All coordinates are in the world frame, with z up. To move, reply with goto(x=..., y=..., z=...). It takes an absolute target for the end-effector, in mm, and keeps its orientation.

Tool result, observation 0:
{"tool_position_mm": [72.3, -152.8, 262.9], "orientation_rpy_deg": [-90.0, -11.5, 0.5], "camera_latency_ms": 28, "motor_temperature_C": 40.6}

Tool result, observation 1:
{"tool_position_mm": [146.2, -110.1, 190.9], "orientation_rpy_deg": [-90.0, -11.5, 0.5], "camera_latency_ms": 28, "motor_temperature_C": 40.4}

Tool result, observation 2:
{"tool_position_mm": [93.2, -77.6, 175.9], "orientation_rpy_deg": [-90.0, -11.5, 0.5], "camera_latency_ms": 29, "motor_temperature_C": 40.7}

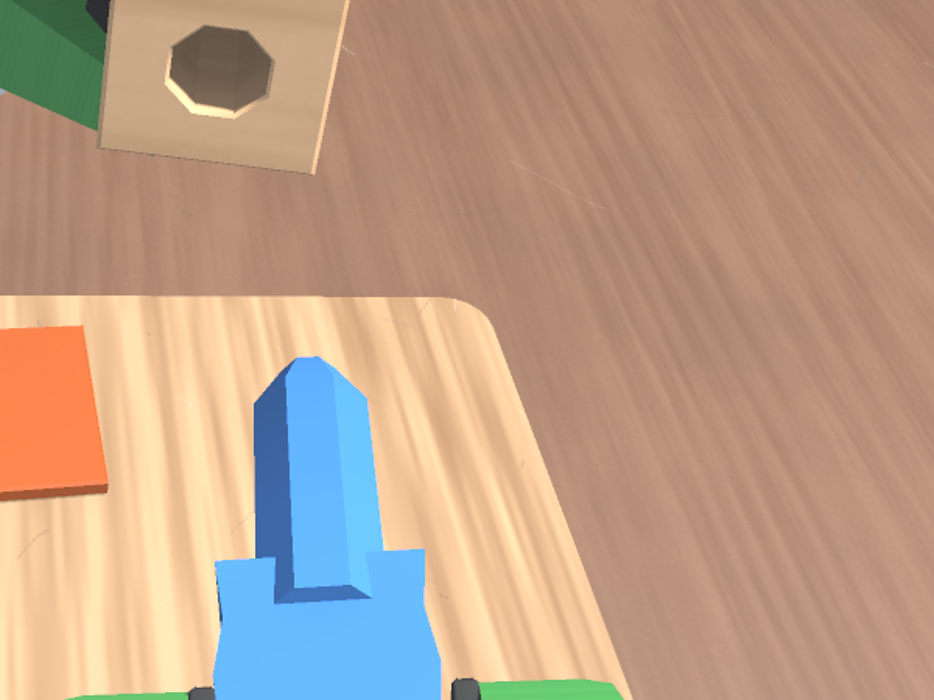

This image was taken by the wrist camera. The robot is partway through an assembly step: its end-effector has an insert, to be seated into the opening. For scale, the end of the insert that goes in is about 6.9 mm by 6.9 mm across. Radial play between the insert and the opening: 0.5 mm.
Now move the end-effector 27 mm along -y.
goto(x=93.2, y=-104.6, z=175.9)
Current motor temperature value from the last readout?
40.7 C
